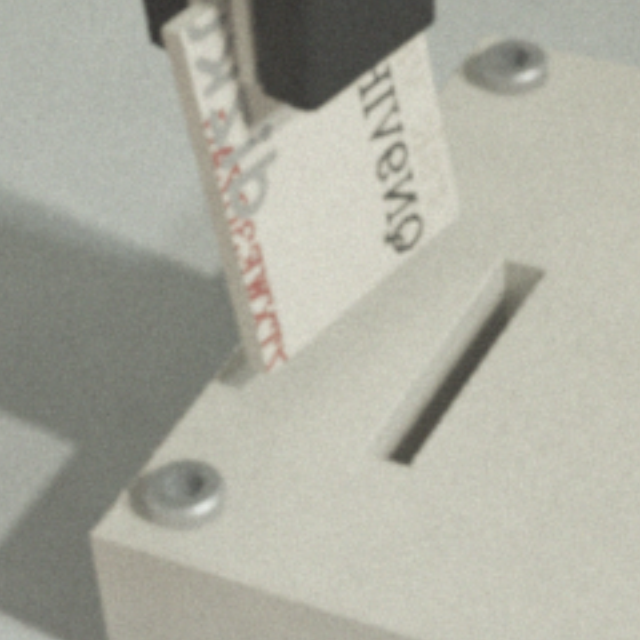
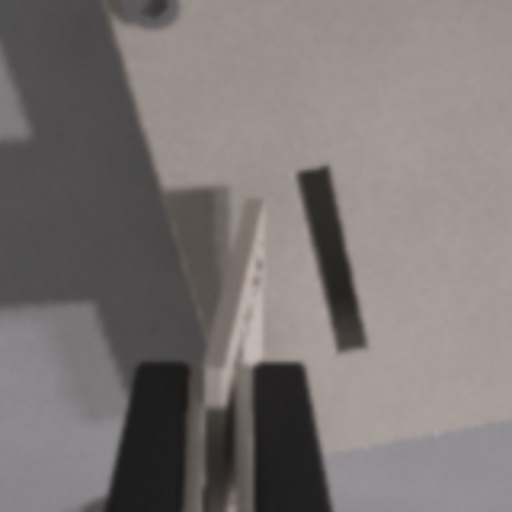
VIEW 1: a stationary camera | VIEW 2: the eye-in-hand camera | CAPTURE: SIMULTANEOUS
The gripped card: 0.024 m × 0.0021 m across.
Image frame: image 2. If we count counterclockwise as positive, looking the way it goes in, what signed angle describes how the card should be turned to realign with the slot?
13.5°

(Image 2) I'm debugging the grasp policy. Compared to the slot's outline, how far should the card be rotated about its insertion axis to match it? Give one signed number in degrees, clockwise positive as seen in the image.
-13.5°

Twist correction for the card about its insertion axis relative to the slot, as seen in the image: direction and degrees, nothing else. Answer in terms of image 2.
counterclockwise 13.5°

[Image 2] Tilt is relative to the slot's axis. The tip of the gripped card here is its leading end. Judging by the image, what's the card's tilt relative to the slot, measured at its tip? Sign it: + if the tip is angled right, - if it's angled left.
7.7°

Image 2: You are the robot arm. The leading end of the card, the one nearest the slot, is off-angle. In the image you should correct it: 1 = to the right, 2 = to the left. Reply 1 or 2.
2

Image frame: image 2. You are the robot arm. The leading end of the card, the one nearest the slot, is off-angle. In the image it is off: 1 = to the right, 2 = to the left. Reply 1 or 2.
1

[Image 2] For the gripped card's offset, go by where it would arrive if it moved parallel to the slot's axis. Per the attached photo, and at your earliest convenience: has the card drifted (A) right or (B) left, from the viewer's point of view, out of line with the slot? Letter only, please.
B

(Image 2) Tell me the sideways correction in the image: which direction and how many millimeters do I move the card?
Right, 9 mm

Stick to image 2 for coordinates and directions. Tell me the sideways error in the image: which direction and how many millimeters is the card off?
Left, 9 mm
